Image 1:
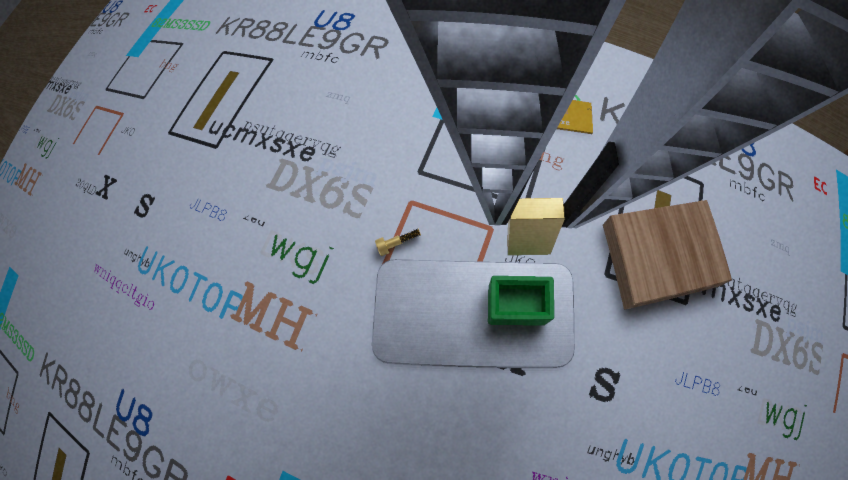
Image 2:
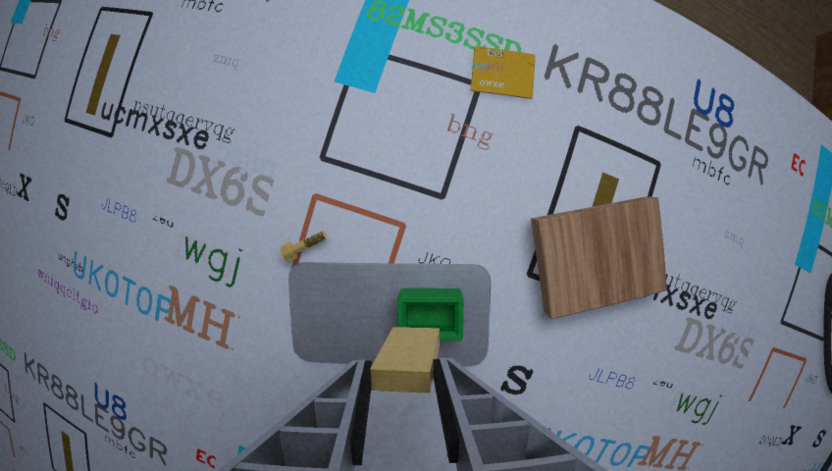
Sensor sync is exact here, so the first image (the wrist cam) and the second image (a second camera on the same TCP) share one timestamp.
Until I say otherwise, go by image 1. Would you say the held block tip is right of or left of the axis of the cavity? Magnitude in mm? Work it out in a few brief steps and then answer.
Leading end at (528, 246), cavity at (522, 297)
Gap along the axis ≈ 49.7 mm
Pushed straight in, it lands at (512, 278)
Its miss has a component of 9.0 px left
Scale that way ≈ 2.03 px/mm
Offset = 9.0 / 2.03 = 4.4 mm
=> left, 4.4 mm

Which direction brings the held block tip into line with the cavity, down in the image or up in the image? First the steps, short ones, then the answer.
Leading end at (528, 246), cavity at (522, 297)
Gap along the axis ≈ 49.7 mm
Pushed straight in, it lands at (512, 278)
Its miss has a component of 19.6 px up in the image
Scale that way ≈ 2.02 px/mm
Offset = 19.6 / 2.02 = 9.7 mm
=> down

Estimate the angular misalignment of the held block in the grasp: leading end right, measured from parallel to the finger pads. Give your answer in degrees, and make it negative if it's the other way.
9

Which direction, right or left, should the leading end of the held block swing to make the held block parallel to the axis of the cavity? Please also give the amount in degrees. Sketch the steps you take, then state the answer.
Leading end at (528, 246)
30 mm back along its center line: (535, 216)
If it were straight, that would be at (543, 216)
The difference has a component of 7.9 px left
At about 3.11 px/mm, that's 7.9 / 3.11 = 2.5 mm
Its back end leans asin(2.5 / 30) = 5° that way, so its leading end points right
=> left, 5 deg

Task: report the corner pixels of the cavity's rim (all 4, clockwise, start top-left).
(499, 283), (545, 284), (546, 311), (499, 310)

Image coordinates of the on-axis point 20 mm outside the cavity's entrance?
(529, 288)

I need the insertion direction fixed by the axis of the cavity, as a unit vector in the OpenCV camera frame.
[0.07, 0.33, 0.94]

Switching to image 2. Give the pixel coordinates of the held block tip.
(416, 336)

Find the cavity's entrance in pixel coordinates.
(430, 319)

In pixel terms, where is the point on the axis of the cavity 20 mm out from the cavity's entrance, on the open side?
(430, 333)

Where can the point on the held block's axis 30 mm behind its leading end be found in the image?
(403, 371)

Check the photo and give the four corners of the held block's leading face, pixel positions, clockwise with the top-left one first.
(393, 326), (439, 327), (439, 345), (393, 344)

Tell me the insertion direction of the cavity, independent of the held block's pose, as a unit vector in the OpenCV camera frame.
[0.03, -0.11, 0.99]

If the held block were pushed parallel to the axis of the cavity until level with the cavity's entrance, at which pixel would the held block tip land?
(420, 300)

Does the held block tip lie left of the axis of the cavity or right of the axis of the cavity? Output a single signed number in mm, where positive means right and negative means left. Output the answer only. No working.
-5.3
